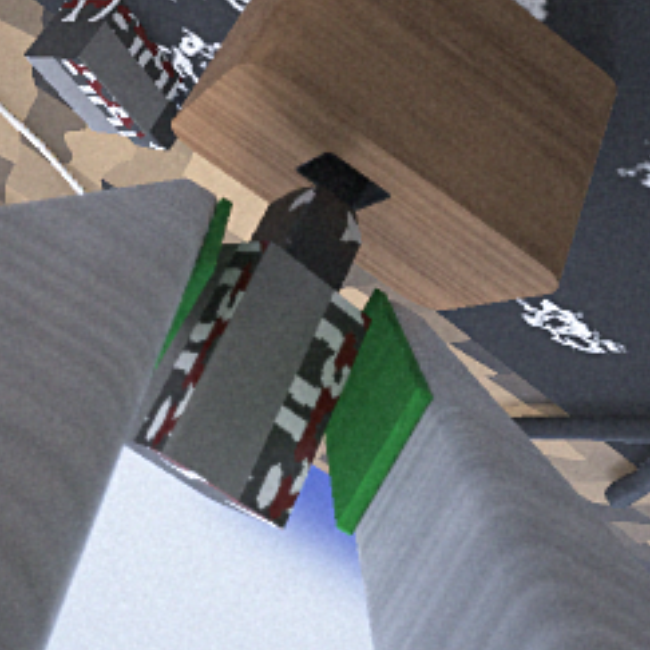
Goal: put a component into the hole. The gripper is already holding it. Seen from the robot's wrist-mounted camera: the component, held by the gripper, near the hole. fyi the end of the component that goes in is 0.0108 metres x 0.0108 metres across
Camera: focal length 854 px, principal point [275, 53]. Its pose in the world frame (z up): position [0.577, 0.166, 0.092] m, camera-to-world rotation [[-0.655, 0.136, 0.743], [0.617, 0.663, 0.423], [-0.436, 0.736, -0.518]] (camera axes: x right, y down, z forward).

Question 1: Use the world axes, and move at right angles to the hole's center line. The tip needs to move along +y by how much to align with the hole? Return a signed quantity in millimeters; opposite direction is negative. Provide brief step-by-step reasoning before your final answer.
Move right ≈ 1.0 mm, along [-0.62, 0.78, 0.00]
Move to the far side ≈ 2.3 mm, along [0.78, 0.62, 0.00]
y: 1.0 × 0.78 + 2.3 × 0.62 = 2.2 mm
Answer: +2.2
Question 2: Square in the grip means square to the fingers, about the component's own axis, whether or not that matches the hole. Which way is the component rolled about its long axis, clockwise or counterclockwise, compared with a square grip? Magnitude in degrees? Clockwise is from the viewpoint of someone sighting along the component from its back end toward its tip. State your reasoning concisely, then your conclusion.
Across its tip, its midline runs from [307, 186] to [342, 215]
Square in the fingers, that would run from [303, 188] to [346, 213]
So it's rolled about 21° clockwise
Answer: clockwise, 21°
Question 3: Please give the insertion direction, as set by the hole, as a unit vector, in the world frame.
[0.00, 0.00, -1.00]
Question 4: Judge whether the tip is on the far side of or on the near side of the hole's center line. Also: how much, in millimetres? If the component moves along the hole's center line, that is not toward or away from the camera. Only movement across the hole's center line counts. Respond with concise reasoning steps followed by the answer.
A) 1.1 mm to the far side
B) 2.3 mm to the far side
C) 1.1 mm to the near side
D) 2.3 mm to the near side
Tip at [325, 201], hole at [341, 182]
Gap along the axis ≈ 4.9 mm
Pushed straight in, it lands at [338, 173]
Its miss has a component of 6.8 px to the near side
Scale that way ≈ 2.98 px/mm
Offset = 6.8 / 2.98 = 2.3 mm
Answer: D
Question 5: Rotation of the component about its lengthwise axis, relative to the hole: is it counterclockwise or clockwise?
clockwise
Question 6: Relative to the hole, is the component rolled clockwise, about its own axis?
yes
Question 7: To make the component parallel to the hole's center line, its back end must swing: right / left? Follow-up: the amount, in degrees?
0°
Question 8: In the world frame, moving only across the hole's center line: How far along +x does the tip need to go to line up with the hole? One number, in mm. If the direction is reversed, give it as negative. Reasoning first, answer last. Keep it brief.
Move right ≈ 1.0 mm, along [-0.62, 0.78, 0.00]
Move to the far side ≈ 2.3 mm, along [0.78, 0.62, 0.00]
x: 1.0 × -0.62 + 2.3 × 0.78 = 1.2 mm
Answer: +1.2
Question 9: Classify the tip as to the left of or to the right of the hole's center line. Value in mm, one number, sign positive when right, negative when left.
-1.0
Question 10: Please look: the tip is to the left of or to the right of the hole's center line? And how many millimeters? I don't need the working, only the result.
left, 1.0 mm
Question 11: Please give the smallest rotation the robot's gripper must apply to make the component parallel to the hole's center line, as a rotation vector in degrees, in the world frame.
[1, -1, 0]
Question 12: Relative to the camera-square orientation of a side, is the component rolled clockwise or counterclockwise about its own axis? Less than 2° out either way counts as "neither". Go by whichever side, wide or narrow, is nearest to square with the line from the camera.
clockwise
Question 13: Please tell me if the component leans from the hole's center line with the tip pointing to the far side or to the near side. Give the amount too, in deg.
near side, 1°
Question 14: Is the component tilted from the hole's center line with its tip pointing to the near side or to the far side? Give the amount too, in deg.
near side, 1°
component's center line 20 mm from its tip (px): [263, 327]
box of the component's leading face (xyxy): [293, 184, 357, 216]
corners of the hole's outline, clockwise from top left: [295, 169], [329, 151], [391, 195], [352, 210]
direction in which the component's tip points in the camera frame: [0.44, -0.75, 0.50]
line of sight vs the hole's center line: 64°
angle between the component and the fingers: 60°
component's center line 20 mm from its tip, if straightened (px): [263, 326]
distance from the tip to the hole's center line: 2.5 mm
